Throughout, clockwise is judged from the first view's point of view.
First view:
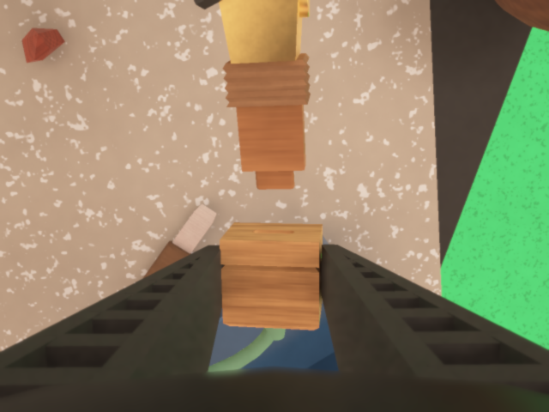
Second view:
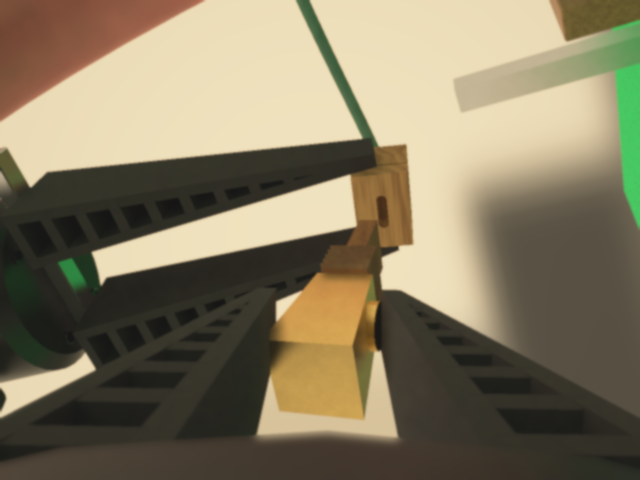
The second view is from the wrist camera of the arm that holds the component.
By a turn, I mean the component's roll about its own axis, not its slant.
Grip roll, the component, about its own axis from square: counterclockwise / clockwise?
Counterclockwise

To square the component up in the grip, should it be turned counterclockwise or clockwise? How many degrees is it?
Clockwise, 9°
